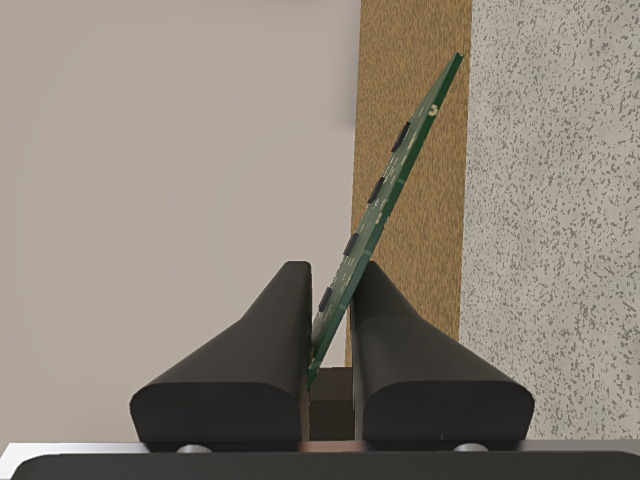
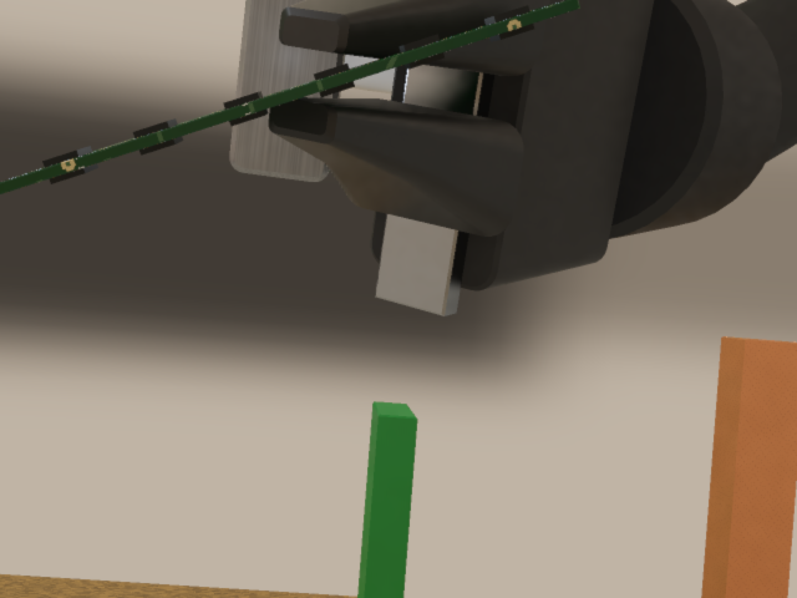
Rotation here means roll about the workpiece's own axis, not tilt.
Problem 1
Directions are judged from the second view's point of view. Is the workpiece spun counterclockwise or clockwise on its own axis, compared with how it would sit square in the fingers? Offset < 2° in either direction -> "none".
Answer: counterclockwise
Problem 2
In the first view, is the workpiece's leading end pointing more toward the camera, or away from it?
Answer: away
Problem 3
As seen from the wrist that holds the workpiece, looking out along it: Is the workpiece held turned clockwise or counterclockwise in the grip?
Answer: clockwise
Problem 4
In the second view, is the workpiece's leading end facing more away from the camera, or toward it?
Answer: toward
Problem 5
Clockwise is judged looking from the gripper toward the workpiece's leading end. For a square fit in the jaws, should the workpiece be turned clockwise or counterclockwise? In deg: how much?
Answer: counterclockwise, 26°
